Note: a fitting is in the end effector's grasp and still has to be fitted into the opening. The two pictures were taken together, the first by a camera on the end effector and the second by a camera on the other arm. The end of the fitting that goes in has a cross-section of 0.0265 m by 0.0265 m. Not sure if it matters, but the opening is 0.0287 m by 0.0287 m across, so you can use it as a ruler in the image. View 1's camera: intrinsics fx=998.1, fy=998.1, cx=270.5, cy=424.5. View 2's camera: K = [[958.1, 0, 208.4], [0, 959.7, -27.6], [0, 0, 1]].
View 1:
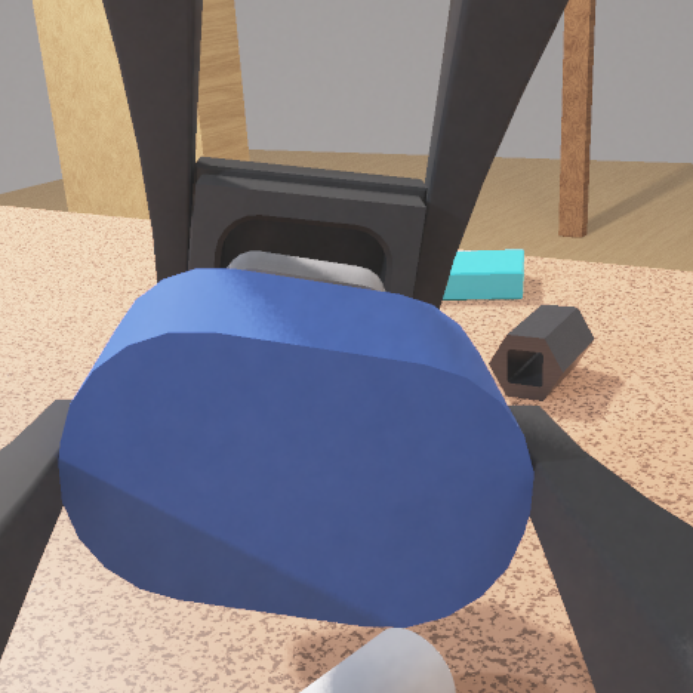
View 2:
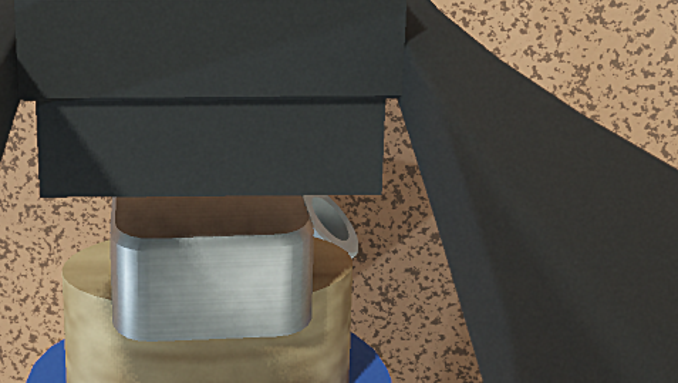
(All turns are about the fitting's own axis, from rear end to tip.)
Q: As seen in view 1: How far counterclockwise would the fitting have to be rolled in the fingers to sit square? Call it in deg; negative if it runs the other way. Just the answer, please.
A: 8
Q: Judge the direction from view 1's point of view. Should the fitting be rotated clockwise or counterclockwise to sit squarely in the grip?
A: counterclockwise
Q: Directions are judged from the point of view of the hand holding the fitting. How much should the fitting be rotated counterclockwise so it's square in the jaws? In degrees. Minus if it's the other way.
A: 8
